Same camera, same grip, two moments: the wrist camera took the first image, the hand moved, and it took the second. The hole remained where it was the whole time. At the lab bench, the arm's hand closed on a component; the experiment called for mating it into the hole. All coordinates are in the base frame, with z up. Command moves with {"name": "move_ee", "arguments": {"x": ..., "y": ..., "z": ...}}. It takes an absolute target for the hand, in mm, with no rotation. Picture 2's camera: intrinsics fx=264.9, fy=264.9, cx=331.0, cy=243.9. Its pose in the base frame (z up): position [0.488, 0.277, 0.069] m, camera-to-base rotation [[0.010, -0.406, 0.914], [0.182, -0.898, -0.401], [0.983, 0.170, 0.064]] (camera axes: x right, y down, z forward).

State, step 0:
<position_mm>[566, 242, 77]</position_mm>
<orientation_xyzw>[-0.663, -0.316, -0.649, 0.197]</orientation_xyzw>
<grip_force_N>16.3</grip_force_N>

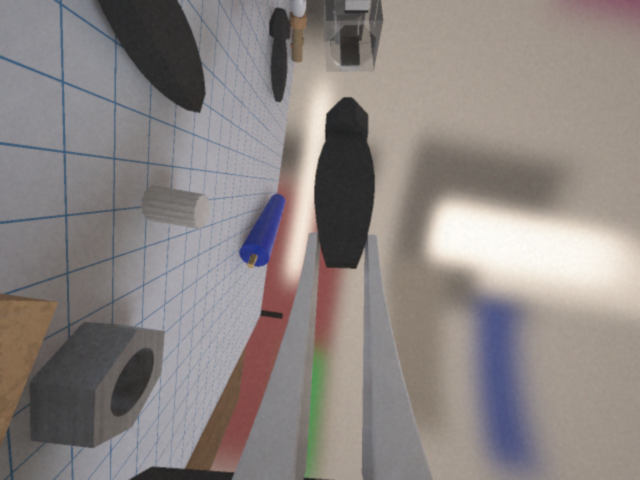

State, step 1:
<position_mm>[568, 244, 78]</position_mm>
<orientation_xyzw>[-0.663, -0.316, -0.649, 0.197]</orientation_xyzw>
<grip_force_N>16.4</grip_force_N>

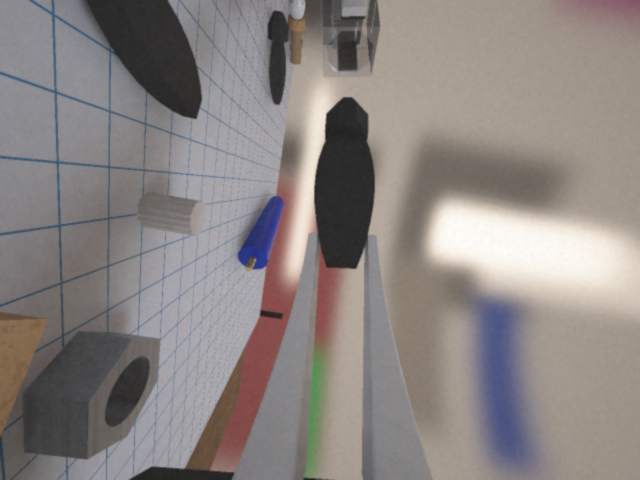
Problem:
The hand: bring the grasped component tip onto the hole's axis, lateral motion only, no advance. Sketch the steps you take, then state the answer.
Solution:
Now at [568, 244, 78]
Move by [0, 0, 2]
x: 568 + 0 = 568
y: 244 + 0 = 244
z: 78 + 2 = 80
Answer: {"name": "move_ee", "arguments": {"x": 568, "y": 244, "z": 80}}
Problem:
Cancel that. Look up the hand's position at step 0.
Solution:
[566, 242, 77]
